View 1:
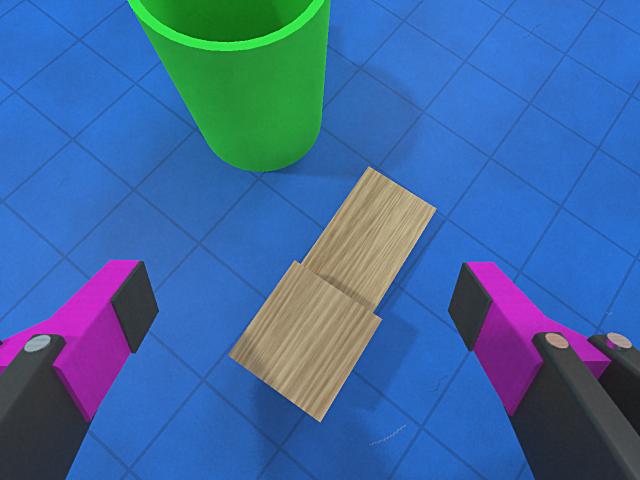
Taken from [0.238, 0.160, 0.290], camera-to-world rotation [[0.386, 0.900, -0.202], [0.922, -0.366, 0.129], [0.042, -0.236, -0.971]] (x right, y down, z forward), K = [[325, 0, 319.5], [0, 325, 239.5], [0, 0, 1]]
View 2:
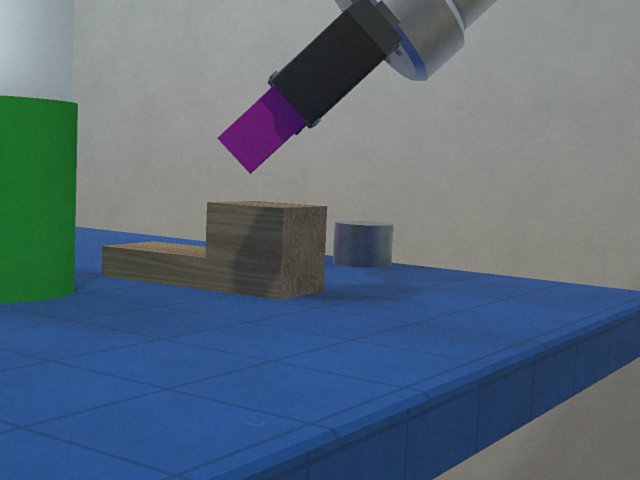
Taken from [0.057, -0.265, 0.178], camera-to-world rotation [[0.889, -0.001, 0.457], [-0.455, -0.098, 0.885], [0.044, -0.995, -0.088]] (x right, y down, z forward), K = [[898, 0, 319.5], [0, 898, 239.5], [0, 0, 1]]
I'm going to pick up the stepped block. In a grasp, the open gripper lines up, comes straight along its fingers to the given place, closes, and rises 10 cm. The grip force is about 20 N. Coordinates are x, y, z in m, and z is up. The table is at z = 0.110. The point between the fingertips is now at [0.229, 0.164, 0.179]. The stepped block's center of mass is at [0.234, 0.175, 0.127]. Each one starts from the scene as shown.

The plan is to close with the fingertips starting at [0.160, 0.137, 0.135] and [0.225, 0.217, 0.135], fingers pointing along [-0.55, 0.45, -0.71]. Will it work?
No

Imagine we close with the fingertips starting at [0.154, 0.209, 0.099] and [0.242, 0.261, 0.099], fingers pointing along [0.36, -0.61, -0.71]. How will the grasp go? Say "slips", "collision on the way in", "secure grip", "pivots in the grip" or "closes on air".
collision on the way in

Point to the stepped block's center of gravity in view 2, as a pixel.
[232, 253]

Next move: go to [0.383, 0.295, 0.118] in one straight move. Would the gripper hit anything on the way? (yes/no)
yes

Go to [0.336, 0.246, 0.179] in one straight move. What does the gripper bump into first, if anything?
Nothing

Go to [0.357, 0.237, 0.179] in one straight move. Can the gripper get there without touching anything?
Yes

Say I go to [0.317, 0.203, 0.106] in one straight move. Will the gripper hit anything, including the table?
Yes
